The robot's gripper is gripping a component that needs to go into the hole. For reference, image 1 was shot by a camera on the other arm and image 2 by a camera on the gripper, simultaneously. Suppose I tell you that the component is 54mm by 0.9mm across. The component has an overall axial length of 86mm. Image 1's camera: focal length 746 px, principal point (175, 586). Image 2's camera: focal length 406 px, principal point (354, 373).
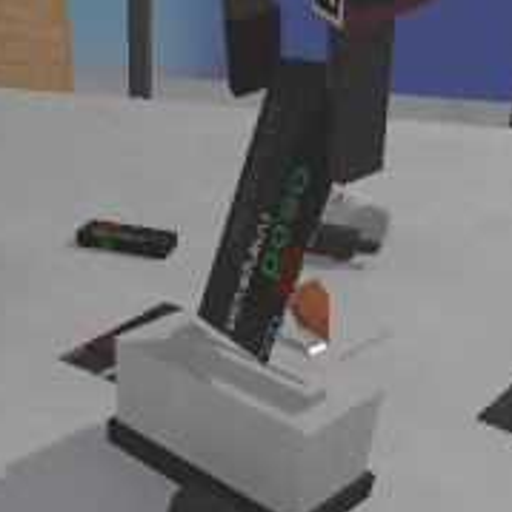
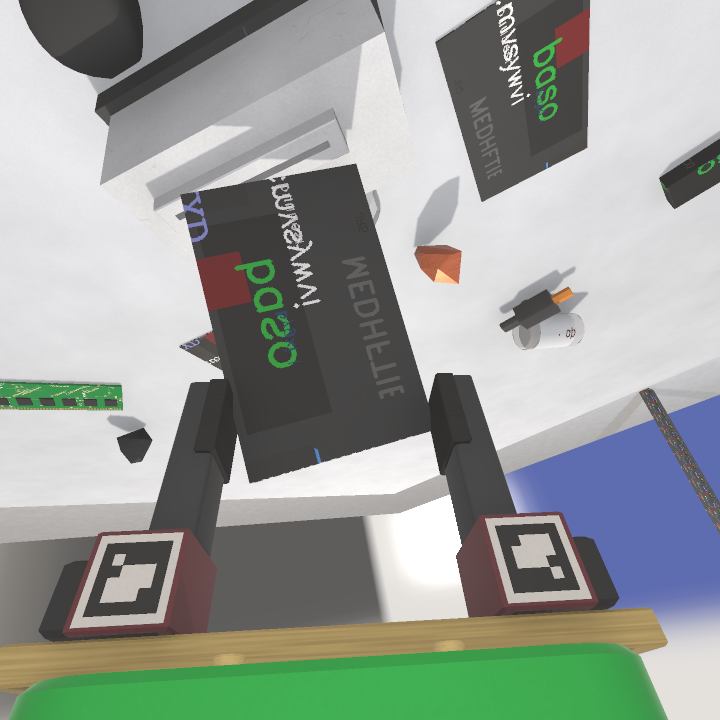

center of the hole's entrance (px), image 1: (245, 356)
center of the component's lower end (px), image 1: (229, 338)
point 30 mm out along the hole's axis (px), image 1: (254, 272)
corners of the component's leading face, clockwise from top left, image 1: (198, 316), (200, 317), (265, 363), (263, 363)
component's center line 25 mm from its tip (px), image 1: (253, 267)
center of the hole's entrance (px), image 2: (249, 182)
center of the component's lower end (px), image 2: (271, 178)
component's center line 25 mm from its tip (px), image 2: (291, 254)
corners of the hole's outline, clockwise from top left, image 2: (175, 215), (327, 140), (330, 147), (180, 220)
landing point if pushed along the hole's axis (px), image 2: (270, 170)
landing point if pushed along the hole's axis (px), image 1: (228, 349)

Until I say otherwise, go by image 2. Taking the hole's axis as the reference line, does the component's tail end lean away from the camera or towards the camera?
away

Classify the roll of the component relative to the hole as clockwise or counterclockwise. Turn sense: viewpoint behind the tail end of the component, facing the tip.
clockwise

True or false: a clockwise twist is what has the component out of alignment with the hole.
True

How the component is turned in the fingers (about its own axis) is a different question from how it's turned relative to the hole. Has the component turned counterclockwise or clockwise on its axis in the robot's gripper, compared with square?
clockwise

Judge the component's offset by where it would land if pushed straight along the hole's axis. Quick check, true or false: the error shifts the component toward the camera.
True

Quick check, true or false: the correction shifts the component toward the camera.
False

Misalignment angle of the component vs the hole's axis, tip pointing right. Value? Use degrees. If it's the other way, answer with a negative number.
-7

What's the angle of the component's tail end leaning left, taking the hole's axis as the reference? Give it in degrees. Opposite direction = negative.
-7

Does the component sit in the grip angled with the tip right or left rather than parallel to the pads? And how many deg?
14° left

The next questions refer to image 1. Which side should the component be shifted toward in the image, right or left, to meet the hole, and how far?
Right, 6.4 mm
